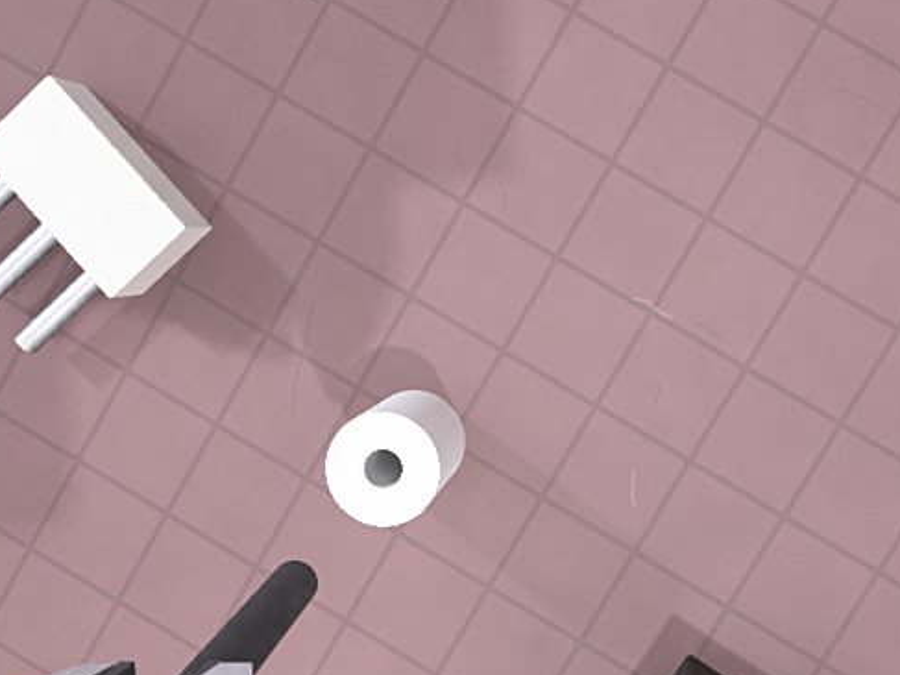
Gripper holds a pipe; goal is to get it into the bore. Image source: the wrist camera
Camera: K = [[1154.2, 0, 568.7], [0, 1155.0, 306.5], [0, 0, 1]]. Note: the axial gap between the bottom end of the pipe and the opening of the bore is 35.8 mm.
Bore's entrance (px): (382, 469)
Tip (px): (294, 583)
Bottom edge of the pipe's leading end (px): (295, 605)
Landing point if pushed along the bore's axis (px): (359, 519)
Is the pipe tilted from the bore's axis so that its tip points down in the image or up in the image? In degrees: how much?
0°
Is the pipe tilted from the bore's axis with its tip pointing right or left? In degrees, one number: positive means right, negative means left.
-3
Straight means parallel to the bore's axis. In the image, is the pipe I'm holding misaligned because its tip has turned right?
No
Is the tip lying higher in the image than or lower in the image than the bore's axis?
Lower
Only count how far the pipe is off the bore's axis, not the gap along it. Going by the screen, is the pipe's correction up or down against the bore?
The correction is up on the screen.
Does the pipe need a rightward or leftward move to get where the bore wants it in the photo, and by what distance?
Rightward, 3.9 mm
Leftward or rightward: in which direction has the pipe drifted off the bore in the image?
Leftward
